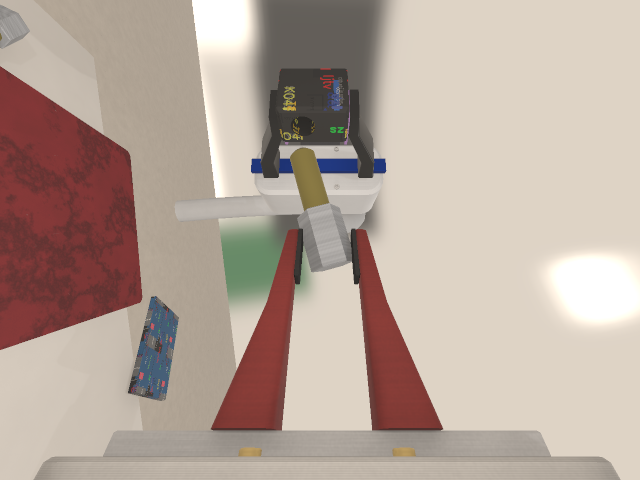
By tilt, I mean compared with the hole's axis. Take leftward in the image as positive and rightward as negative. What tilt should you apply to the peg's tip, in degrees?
-17°
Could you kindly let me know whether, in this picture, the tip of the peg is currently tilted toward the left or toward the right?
The tip is tilted toward the left.
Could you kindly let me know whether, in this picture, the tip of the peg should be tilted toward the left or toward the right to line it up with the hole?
The tip should be tilted toward the right.
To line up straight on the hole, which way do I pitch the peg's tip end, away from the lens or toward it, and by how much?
Away from the lens, 9°
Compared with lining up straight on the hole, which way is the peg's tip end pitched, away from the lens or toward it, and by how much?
Toward the lens, 9°
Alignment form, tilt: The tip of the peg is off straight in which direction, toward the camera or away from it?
The tip is off straight by 9° toward the camera.
